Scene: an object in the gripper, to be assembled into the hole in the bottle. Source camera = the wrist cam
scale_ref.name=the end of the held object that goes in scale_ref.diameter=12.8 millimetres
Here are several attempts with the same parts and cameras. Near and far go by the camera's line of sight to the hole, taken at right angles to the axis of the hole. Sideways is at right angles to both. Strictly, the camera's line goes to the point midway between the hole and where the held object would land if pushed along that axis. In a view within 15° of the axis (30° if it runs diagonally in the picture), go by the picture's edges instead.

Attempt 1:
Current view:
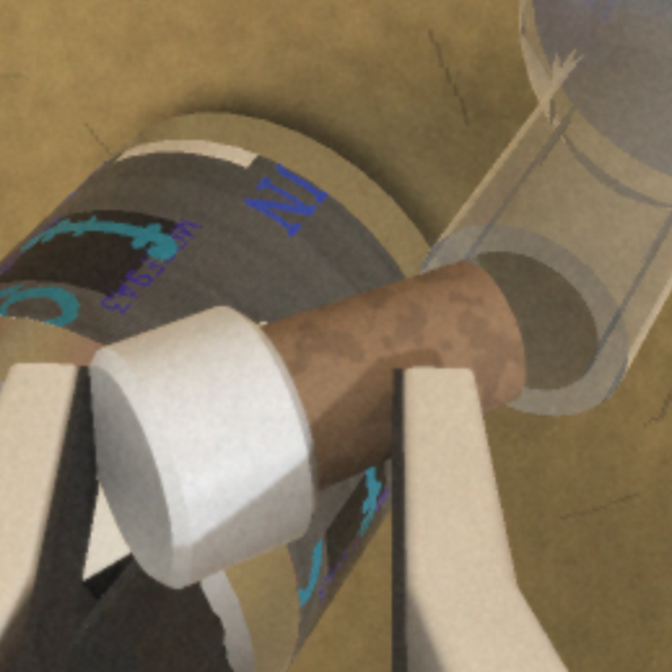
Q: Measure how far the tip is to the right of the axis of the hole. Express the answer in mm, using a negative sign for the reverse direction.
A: -2
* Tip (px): [484, 331]

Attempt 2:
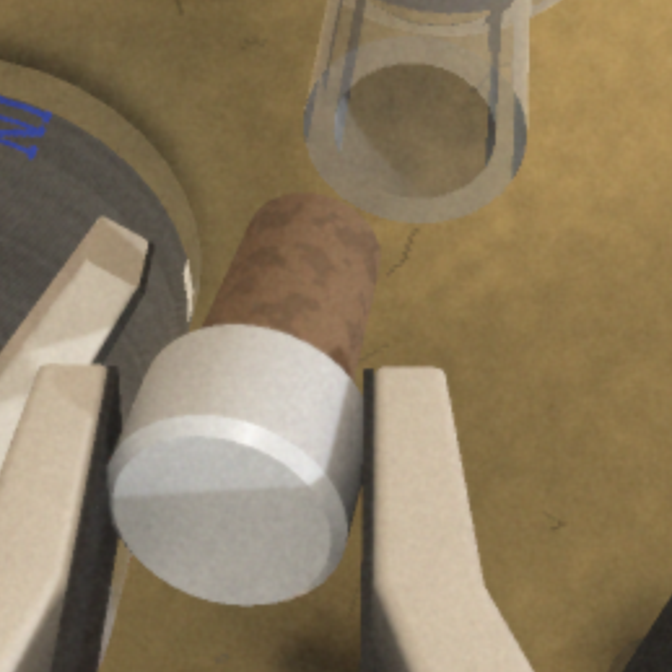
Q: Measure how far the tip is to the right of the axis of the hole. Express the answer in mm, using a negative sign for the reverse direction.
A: -7
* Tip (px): [313, 249]

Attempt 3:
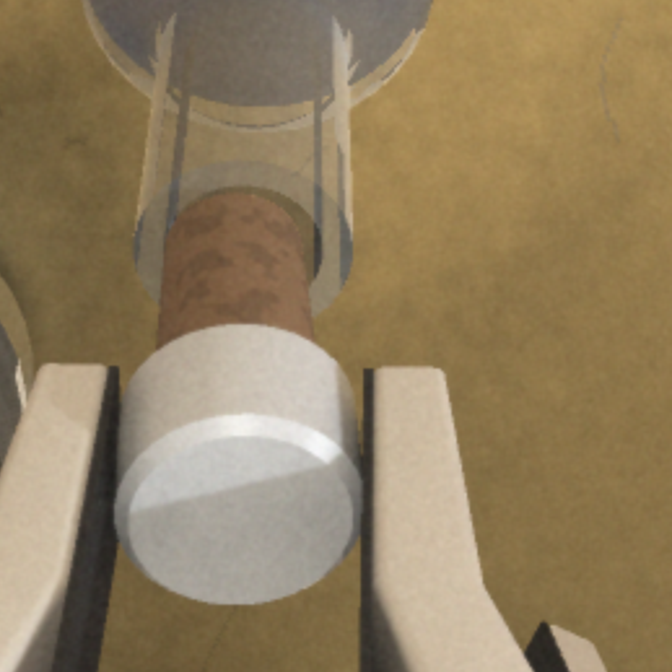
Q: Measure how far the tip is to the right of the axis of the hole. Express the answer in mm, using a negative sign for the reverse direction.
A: -1
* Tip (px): [233, 249]

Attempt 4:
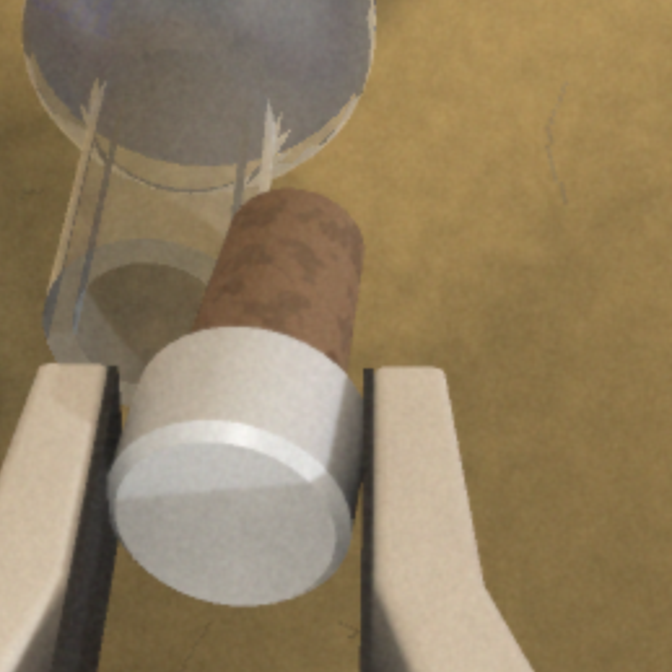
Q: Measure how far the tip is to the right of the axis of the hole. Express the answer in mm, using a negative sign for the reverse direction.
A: 12
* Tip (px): [296, 243]

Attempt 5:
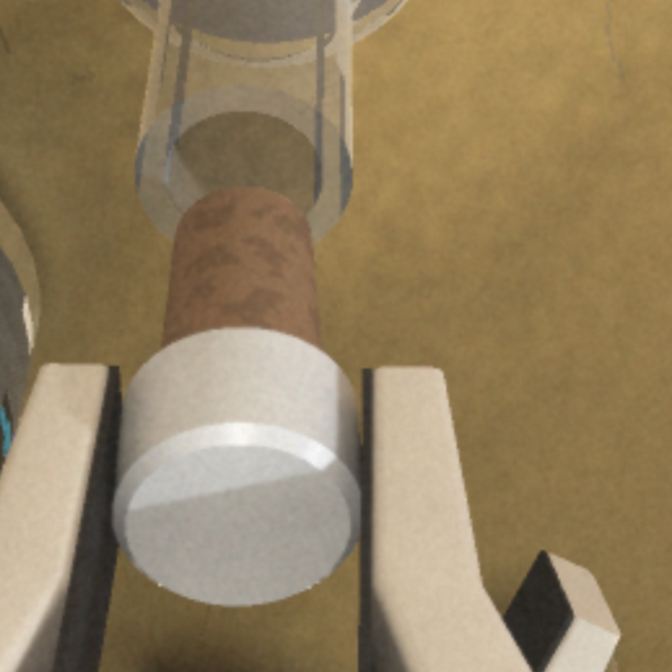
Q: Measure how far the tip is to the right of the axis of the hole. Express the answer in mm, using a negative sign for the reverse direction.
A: 0
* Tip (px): [243, 241]

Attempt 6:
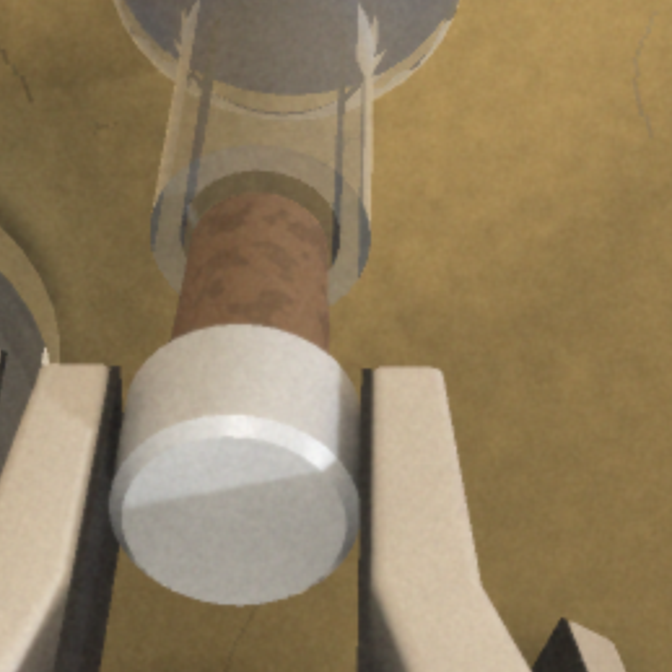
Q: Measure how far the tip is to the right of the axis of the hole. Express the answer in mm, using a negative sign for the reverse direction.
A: 0
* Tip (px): [259, 249]

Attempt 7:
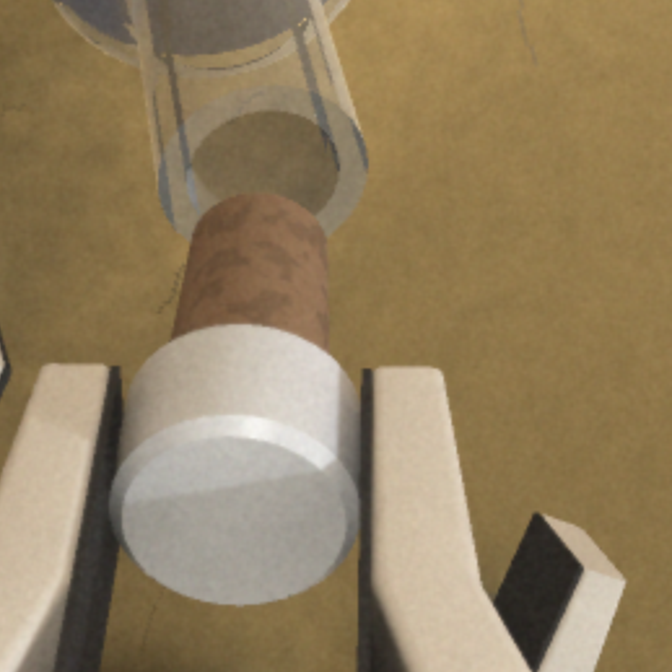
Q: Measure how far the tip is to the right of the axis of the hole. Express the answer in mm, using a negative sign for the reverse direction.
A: -2
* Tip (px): [259, 249]
